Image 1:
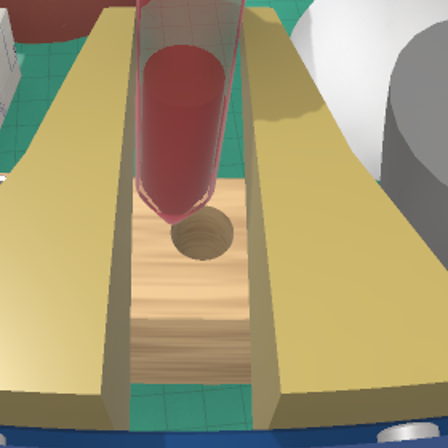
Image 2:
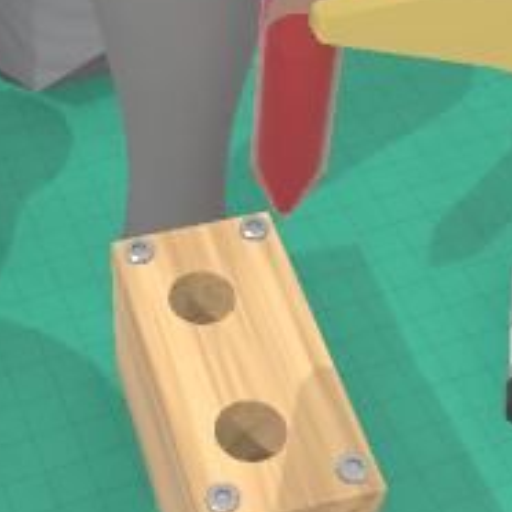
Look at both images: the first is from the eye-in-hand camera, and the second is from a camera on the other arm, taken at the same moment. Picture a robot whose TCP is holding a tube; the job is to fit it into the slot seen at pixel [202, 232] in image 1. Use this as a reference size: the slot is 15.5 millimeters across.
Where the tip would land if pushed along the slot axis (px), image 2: [271, 308]
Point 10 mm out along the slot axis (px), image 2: [203, 269]
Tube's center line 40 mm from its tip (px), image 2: [300, 51]

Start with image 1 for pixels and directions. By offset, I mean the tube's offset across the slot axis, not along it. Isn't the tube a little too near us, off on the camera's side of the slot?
Yes

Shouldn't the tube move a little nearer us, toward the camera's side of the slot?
No
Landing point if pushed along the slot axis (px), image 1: [172, 284]
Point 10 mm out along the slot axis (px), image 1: [203, 212]
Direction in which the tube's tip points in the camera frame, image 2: [0.02, 0.61, 0.79]
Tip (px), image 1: [172, 216]

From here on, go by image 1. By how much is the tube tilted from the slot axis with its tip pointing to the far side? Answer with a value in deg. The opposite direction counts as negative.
0
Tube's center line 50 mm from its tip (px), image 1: [186, 46]
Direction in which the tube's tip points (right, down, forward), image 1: [-0.08, 0.67, 0.74]
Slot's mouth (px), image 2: [202, 297]
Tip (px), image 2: [283, 210]

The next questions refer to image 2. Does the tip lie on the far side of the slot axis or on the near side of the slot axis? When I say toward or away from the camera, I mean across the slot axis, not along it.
Near side

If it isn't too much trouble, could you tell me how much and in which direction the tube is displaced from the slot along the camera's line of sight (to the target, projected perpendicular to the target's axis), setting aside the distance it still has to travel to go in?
1.5 mm toward the camera
